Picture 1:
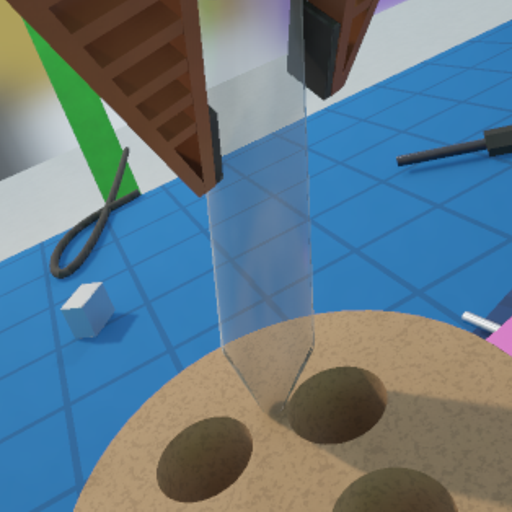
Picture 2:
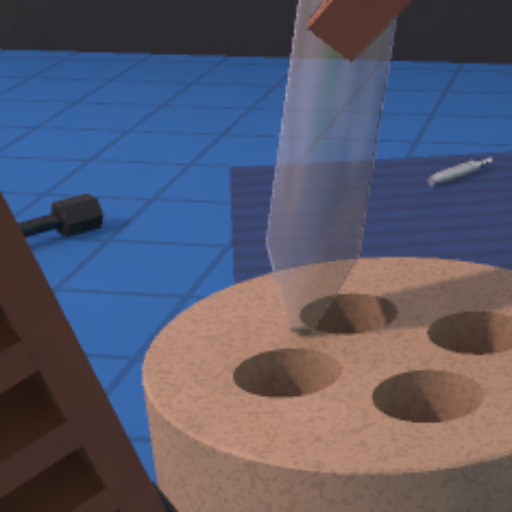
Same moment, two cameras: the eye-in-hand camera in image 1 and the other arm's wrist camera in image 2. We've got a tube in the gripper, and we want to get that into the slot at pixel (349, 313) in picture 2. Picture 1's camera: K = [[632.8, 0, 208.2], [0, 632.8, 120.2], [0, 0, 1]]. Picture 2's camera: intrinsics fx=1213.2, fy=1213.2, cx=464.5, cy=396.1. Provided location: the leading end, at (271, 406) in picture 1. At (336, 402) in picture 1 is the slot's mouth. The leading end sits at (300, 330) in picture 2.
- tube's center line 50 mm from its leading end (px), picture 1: (261, 245)
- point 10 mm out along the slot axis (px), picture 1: (324, 372)
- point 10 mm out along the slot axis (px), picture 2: (347, 279)
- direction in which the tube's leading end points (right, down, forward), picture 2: [-0.18, 0.94, 0.28]
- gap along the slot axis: 1.0 mm
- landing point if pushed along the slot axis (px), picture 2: (300, 334)
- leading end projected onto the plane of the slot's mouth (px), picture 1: (273, 409)
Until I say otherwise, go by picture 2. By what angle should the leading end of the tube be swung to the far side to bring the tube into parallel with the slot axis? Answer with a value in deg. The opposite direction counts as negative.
+11
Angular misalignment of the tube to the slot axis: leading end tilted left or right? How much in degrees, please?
left, 12 degrees
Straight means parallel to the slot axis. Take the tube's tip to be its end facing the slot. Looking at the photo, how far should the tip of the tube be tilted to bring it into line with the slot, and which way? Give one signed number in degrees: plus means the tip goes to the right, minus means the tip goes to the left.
12°
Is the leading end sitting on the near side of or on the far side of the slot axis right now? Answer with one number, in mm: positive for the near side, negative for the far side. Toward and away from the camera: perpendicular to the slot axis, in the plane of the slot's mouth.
+11.6
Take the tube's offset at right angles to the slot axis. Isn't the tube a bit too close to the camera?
Yes
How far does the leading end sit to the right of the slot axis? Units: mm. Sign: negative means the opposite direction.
-13.1
